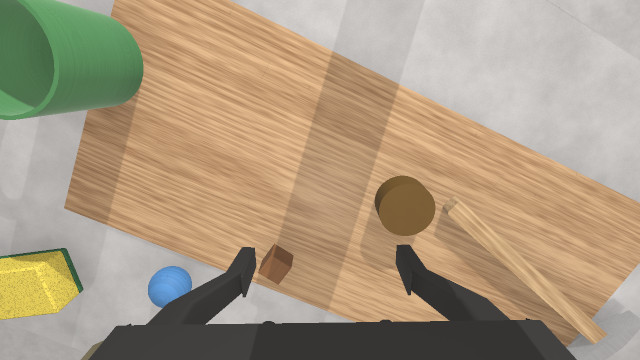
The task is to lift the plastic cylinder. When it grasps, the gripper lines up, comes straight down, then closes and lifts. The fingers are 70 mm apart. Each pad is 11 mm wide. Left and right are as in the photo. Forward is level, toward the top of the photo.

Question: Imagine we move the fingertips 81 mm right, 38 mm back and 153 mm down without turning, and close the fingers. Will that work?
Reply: Yes

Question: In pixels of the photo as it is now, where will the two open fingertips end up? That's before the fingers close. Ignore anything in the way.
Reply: [370, 209] and [442, 208]

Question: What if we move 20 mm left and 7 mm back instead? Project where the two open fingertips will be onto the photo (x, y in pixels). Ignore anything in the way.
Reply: [217, 269] and [355, 267]

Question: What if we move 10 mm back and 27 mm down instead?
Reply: [265, 247] and [384, 245]

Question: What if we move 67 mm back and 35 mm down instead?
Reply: [271, 318] and [377, 316]

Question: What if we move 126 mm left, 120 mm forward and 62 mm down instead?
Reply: [45, 14] and [166, 11]

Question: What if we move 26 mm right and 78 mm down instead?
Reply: [312, 200] and [408, 199]

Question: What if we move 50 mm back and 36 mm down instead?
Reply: [270, 296] and [378, 294]

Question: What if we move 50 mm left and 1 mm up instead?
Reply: [154, 257] and [295, 255]

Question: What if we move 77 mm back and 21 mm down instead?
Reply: [269, 348] and [380, 346]
